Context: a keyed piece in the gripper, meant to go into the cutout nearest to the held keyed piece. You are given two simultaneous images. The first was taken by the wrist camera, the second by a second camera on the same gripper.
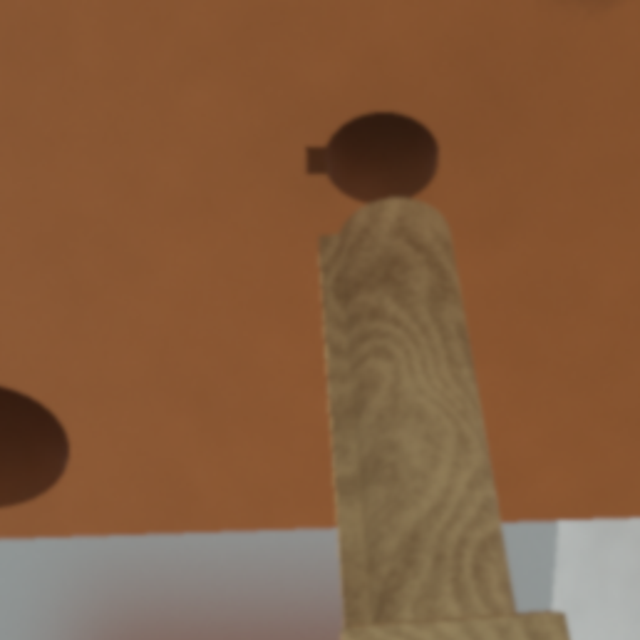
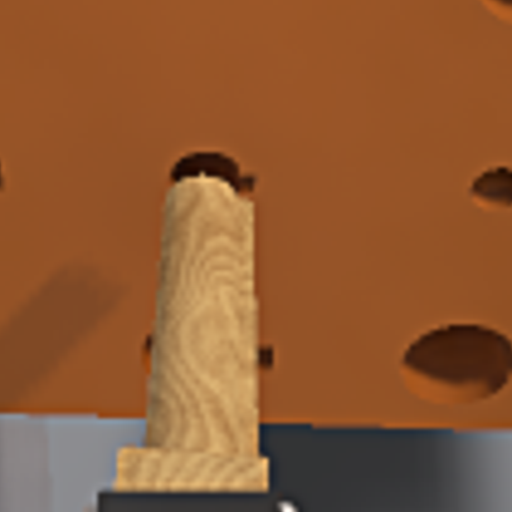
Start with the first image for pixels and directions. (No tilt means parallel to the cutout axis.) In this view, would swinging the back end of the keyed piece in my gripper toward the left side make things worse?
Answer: No
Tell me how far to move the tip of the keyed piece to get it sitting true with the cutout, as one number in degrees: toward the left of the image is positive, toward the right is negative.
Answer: -2.4°
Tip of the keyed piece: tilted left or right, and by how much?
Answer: Left by 2.4°
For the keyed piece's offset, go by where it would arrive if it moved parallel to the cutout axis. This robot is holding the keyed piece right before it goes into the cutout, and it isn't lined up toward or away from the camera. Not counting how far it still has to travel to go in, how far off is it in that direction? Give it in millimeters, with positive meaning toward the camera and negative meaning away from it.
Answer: -3.1 mm
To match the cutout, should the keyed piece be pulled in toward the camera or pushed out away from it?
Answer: Pulled in
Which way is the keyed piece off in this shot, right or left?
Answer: It's off to the right.
